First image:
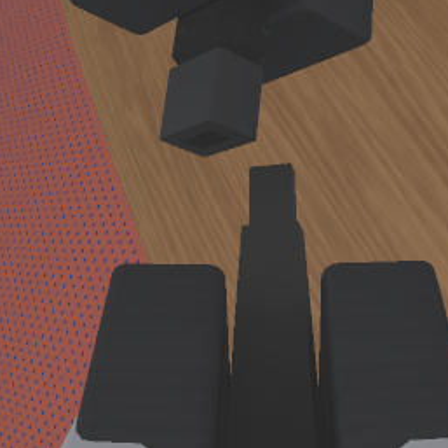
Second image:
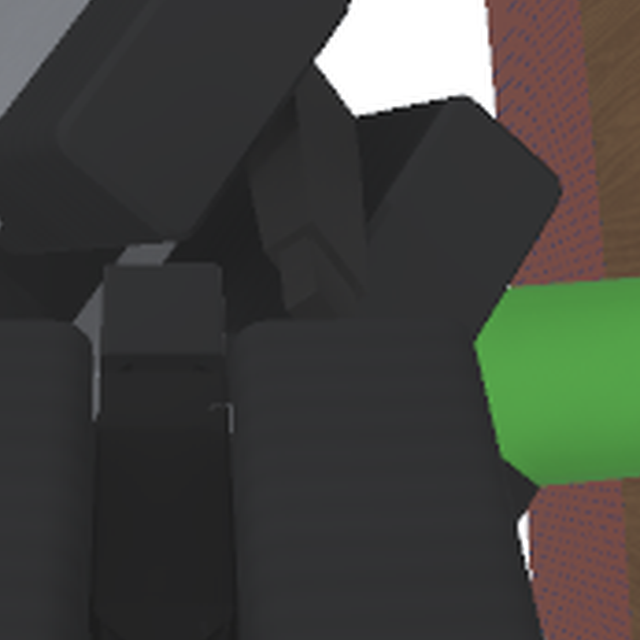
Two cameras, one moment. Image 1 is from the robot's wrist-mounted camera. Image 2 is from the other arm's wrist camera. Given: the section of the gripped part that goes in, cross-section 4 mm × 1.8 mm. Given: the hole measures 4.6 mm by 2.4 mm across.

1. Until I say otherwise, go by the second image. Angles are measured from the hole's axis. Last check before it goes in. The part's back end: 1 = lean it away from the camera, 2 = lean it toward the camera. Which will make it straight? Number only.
2

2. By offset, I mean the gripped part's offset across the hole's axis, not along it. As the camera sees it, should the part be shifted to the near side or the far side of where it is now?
the near side

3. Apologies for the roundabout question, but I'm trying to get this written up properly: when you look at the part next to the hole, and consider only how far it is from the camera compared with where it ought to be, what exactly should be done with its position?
Move it closer to the camera

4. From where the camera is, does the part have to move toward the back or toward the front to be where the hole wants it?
front

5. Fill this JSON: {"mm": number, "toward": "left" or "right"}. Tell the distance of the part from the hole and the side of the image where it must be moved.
{"mm": 8, "toward": "left"}

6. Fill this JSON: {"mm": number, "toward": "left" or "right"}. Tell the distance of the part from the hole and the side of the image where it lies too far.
{"mm": 8, "toward": "right"}
